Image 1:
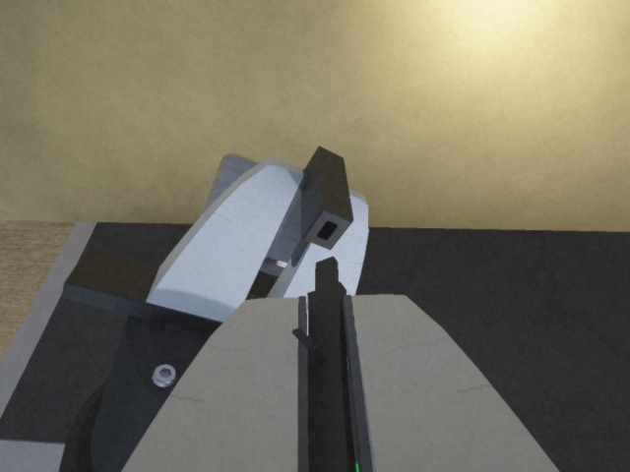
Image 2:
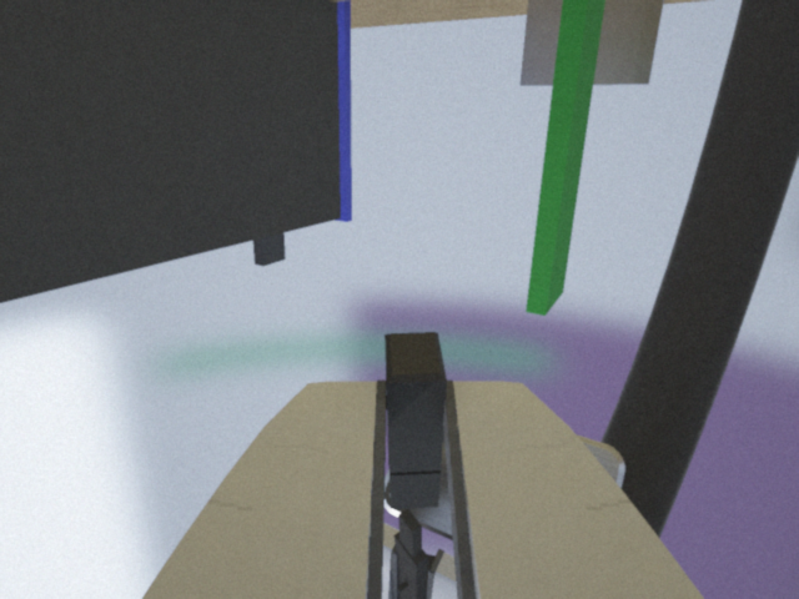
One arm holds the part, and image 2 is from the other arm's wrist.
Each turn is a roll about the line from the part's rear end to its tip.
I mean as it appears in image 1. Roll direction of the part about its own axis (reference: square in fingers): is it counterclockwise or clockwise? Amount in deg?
counterclockwise, 28 deg

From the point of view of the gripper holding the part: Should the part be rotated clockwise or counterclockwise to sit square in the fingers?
clockwise

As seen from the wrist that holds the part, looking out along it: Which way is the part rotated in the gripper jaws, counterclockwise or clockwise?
counterclockwise

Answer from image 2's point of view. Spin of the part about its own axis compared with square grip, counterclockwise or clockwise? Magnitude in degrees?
clockwise, 28 deg
